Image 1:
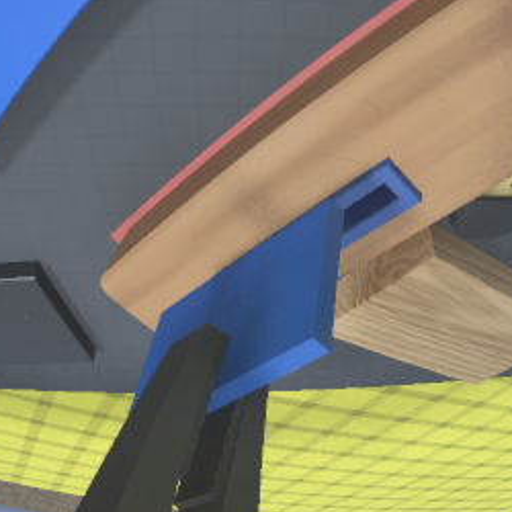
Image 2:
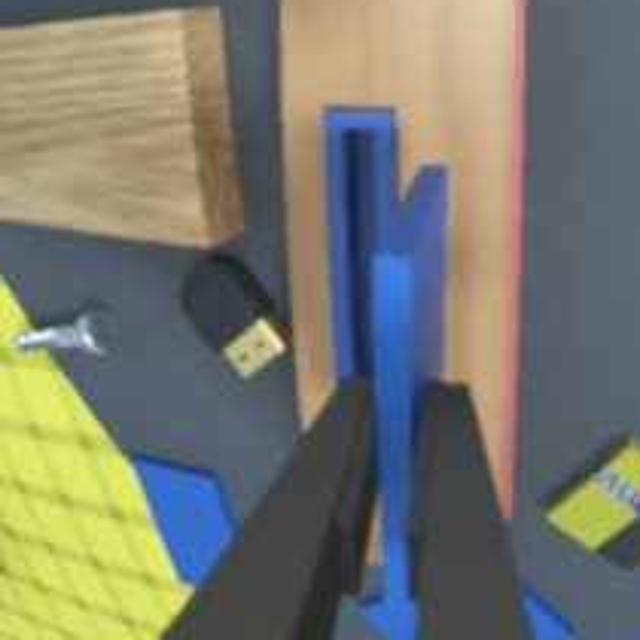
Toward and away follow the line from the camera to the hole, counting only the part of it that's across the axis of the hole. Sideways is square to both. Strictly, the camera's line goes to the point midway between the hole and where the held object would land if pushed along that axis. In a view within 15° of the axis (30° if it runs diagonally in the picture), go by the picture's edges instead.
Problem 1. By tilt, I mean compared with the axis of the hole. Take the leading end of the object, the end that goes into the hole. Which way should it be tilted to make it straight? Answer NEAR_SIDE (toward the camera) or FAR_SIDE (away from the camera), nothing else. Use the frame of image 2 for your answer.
FAR_SIDE
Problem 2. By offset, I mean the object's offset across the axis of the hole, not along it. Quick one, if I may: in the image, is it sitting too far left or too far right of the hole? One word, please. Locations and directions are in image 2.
right
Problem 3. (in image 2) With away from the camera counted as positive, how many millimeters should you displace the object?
5 mm
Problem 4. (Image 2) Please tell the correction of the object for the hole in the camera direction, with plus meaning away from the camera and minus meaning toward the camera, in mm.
+5 mm
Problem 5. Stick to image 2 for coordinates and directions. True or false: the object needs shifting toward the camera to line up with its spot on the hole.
False
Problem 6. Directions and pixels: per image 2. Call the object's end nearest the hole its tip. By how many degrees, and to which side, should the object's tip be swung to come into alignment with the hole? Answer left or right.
2 degrees, left
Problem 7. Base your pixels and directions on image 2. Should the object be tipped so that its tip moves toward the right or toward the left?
Its tip should move toward the left.
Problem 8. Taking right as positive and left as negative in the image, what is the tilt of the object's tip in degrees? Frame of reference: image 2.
2°
